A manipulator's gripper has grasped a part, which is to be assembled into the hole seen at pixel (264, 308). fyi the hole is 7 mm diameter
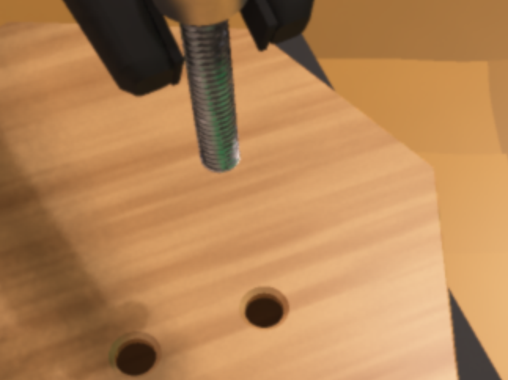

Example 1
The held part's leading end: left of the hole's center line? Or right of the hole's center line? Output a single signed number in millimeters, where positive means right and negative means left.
-6.5
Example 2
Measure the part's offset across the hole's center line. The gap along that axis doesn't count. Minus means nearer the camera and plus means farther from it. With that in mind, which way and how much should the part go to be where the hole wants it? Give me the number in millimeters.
-7.1 mm
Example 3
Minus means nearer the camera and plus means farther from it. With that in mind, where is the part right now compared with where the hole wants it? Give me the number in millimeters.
+7.1 mm
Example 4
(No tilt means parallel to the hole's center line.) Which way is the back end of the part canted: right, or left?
It's canted left.
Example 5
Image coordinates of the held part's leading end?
(220,157)
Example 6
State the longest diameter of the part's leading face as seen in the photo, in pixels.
39 px
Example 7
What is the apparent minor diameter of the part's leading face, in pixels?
32 px
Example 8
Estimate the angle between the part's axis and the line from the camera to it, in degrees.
36°
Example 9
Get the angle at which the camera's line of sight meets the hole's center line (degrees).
28°
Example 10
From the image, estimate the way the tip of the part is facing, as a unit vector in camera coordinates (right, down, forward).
[-0.05, 0.49, 0.87]
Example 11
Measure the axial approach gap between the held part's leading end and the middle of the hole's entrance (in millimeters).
34.4 mm
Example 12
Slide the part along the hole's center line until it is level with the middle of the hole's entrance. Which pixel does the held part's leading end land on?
(226,274)
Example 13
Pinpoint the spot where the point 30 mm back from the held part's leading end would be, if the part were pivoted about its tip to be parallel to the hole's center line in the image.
(210,4)
